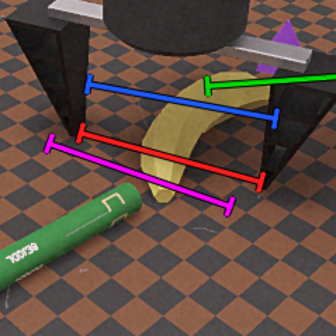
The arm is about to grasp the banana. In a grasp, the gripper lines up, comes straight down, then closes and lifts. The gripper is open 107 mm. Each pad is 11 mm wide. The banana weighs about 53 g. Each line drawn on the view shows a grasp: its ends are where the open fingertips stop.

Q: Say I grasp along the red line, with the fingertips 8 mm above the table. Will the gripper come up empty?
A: No
